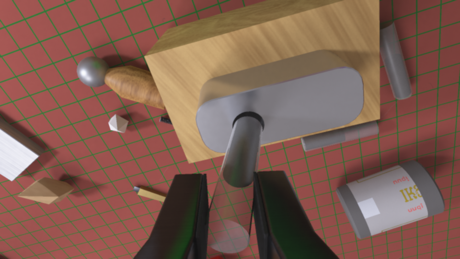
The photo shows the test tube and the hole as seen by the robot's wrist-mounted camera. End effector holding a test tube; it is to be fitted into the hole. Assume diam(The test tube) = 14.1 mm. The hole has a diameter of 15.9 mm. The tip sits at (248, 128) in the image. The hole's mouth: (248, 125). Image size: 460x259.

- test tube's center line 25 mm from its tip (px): (242, 157)
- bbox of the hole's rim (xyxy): [232, 111, 264, 139]
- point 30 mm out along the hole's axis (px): (254, 161)
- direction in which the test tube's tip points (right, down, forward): [0.15, -0.48, 0.86]
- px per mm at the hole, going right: 2.0
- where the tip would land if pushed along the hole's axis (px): (247, 127)

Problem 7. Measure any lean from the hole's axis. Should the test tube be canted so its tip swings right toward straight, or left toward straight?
Left

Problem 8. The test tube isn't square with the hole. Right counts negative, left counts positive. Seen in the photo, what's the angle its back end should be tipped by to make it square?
-10°

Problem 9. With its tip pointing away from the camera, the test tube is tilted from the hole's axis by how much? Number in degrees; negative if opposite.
2

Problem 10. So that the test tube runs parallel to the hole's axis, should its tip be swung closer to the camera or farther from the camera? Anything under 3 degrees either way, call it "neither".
neither
